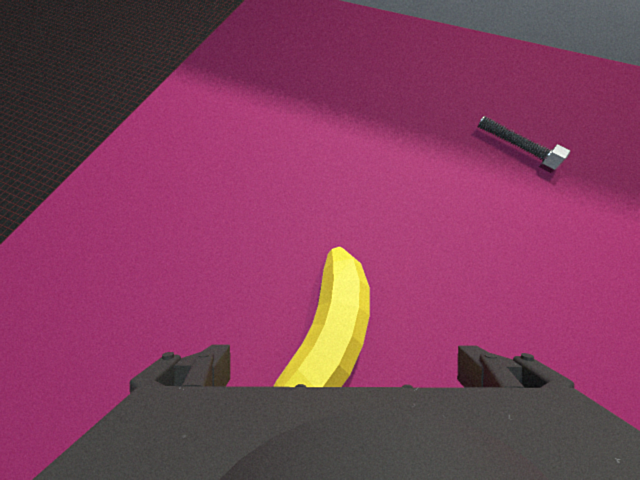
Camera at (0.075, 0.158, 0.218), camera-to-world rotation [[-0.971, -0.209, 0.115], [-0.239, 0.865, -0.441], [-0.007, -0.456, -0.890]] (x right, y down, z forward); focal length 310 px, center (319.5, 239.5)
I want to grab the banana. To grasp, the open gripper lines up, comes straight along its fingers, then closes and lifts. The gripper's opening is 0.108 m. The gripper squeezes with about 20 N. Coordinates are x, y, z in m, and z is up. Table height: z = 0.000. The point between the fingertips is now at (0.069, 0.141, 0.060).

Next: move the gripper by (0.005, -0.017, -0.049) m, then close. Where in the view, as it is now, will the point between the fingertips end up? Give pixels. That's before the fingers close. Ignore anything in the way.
(336, 341)

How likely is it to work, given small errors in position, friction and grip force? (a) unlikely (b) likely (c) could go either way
b
